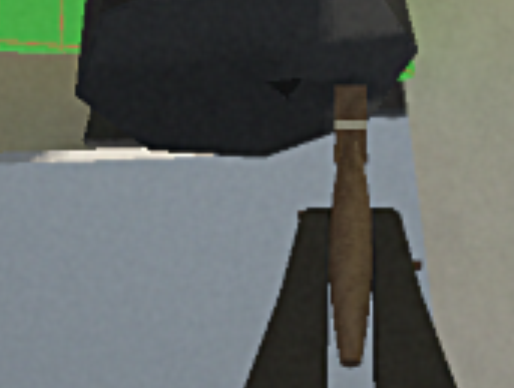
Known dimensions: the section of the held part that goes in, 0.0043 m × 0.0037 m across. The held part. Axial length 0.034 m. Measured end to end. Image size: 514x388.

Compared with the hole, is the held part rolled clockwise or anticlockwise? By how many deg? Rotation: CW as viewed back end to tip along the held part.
Hard to tell from this view: somewhere between 36° clockwise and 5° anticlockwise. I'd look again from closer, or from another side.
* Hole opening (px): (285, 86)
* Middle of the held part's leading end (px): (350, 89)
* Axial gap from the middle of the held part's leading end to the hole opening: 1.4 mm

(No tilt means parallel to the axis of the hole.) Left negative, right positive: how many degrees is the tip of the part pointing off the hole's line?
9°

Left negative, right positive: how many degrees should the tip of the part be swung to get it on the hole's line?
-9°
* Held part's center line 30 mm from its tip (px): (350, 325)
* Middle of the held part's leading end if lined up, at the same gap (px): (286, 95)
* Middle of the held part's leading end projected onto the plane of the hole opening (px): (349, 81)

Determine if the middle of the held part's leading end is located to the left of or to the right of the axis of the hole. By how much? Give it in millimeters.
Right, 8.8 mm
